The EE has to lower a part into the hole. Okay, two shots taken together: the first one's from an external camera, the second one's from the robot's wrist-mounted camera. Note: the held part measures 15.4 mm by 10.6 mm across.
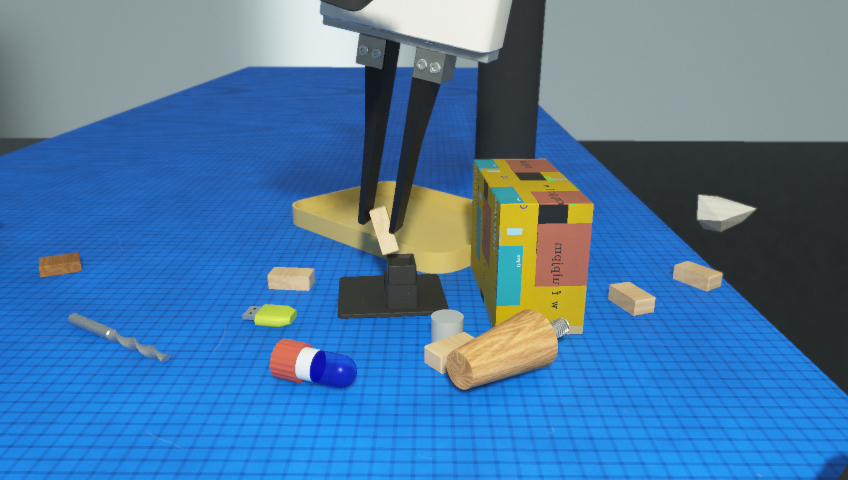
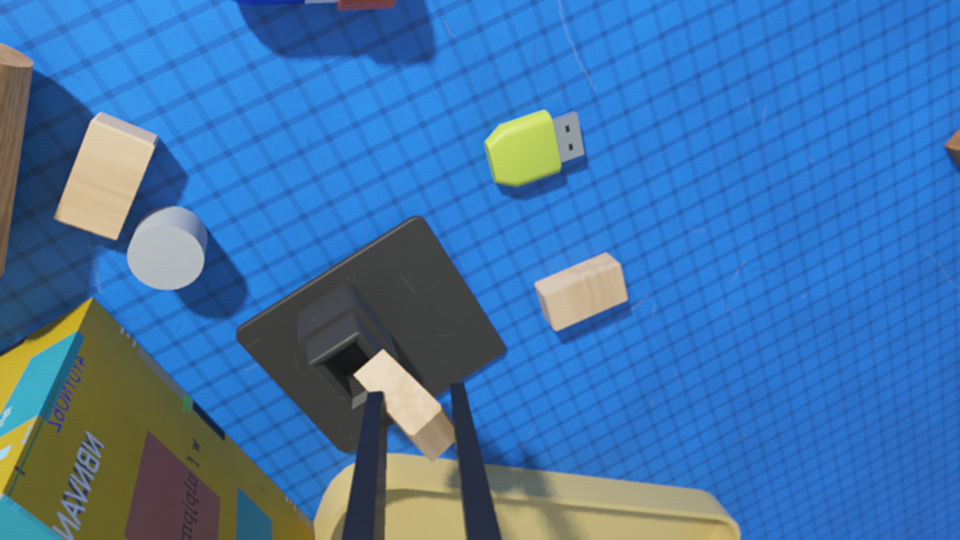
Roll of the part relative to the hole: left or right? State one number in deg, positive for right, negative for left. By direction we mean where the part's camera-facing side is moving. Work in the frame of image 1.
-2
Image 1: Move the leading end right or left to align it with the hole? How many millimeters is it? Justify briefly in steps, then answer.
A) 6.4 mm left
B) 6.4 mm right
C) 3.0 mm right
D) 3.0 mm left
Leading end at [391, 251], hole at [401, 259]
Gap along the axis ≈ 5.0 mm
Pushed straight in, it lands at [391, 259]
Its miss has a component of 9.9 px left
Scale that way ≈ 1.55 px/mm
Offset = 9.9 / 1.55 = 6.4 mm
=> B
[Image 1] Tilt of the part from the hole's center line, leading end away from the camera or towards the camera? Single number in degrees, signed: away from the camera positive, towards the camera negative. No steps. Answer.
-14
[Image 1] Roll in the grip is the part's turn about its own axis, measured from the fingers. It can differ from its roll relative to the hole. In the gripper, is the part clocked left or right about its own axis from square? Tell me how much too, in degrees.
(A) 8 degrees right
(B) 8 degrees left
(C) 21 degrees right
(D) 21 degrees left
C
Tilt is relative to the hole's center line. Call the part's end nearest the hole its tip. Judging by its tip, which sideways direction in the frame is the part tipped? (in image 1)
Right
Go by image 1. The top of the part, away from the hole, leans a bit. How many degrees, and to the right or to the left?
17° to the left
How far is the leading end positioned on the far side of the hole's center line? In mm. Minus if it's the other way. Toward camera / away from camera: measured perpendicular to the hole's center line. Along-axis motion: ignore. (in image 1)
1.3
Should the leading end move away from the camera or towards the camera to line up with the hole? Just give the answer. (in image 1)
Towards
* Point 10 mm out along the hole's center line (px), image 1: [401, 245]
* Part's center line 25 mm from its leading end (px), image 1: [379, 214]
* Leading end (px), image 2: [378, 375]
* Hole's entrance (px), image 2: [355, 374]
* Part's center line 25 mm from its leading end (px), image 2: [427, 425]
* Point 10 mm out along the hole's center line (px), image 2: [359, 393]
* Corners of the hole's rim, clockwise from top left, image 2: [322, 366], [356, 344], [386, 381], [353, 402]
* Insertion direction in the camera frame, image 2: [-0.28, -0.41, 0.87]
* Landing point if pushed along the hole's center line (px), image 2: [376, 366]
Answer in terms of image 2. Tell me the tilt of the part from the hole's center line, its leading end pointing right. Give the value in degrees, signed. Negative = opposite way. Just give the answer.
-20
